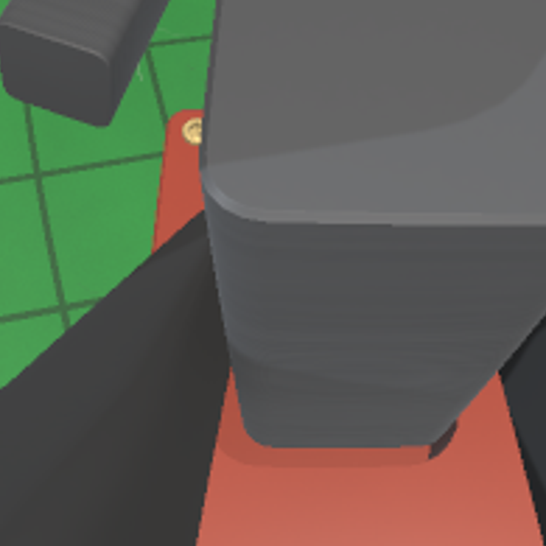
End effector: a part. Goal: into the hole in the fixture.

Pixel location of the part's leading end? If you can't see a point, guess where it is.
(343, 352)
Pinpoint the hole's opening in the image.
(331, 345)
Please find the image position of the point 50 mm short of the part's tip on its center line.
(385, 178)
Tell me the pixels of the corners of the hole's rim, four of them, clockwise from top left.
(213, 231), (444, 237), (462, 464), (201, 464)
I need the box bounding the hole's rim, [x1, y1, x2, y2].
[201, 231, 462, 464]
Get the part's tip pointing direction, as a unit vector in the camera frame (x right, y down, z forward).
[-0.11, 0.59, 0.80]
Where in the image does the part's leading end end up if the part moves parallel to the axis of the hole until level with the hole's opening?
(343, 354)
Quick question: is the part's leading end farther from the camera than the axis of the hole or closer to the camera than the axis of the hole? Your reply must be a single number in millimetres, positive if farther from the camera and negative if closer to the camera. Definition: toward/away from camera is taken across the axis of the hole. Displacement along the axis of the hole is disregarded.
-1
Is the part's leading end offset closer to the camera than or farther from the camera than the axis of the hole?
closer
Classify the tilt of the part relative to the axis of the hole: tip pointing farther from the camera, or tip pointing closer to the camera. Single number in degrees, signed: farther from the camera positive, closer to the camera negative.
0
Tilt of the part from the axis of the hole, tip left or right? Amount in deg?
0°
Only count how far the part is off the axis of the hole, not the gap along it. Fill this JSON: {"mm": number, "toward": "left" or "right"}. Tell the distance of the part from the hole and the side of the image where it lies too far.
{"mm": 2, "toward": "right"}
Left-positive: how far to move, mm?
2 mm
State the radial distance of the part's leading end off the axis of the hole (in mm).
2 mm
